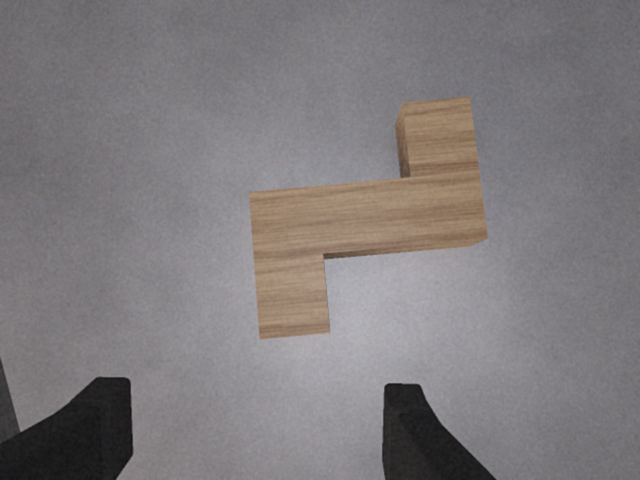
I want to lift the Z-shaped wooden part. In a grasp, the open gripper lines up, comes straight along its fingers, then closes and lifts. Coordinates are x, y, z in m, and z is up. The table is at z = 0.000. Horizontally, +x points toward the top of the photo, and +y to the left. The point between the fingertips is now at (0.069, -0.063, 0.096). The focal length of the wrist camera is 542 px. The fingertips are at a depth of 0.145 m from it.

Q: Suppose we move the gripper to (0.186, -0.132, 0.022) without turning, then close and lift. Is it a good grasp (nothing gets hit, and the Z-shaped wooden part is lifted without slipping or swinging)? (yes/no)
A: yes

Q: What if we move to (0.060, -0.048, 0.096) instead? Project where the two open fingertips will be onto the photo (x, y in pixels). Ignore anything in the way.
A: (73, 450) and (324, 456)

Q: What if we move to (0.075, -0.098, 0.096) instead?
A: (262, 393) and (513, 398)

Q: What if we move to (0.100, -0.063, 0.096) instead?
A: (137, 301) and (381, 305)

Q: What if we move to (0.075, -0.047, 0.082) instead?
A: (96, 385) and (321, 390)

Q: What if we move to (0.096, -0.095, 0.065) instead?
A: (264, 314) and (467, 318)

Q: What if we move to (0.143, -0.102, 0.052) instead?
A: (291, 183) and (476, 186)
